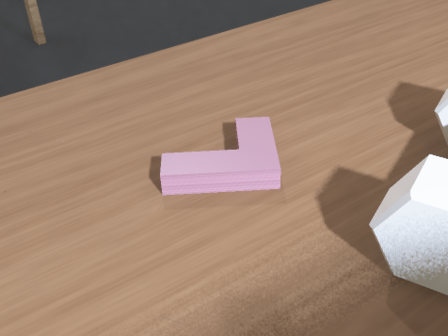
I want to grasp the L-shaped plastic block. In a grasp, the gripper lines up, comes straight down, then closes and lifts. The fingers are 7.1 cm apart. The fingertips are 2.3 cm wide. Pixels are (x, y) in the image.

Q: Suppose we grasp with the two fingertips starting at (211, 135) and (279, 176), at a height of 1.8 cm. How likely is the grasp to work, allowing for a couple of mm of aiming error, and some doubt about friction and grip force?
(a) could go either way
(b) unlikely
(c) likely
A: a
